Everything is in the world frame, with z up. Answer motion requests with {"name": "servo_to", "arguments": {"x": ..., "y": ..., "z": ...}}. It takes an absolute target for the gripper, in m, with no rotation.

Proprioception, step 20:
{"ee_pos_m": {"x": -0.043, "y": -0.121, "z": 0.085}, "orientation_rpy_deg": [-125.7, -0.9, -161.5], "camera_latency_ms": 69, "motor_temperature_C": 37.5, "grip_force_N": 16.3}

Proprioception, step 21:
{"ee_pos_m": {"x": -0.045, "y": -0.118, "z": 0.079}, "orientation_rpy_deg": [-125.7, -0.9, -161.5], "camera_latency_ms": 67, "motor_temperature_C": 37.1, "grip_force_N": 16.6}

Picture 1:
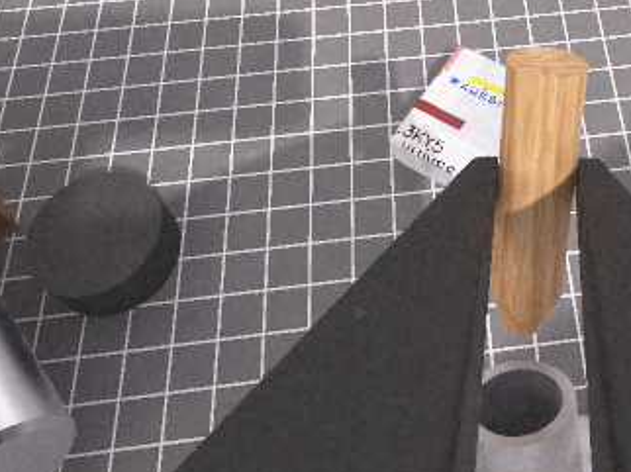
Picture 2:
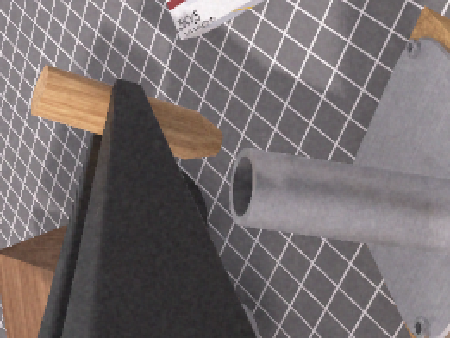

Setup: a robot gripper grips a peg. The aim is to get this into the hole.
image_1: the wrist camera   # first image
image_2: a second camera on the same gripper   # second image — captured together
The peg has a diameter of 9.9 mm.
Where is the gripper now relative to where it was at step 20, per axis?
{"x": -0.002, "y": 0.003, "z": -0.006}

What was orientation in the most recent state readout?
[-125.7, -0.9, -161.5]
